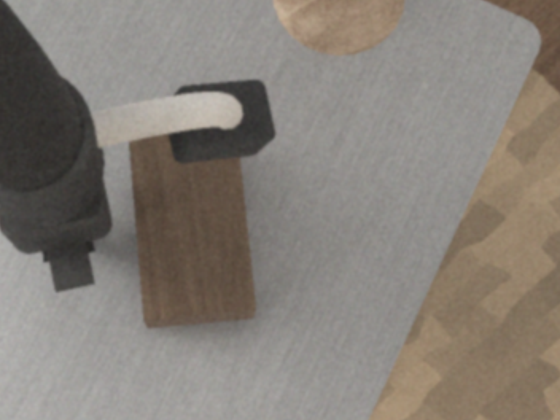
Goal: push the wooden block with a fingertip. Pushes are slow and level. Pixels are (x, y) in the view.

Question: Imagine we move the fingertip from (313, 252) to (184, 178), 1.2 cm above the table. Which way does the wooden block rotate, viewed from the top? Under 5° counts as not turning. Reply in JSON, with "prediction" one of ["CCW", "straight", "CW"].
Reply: {"prediction": "CCW"}
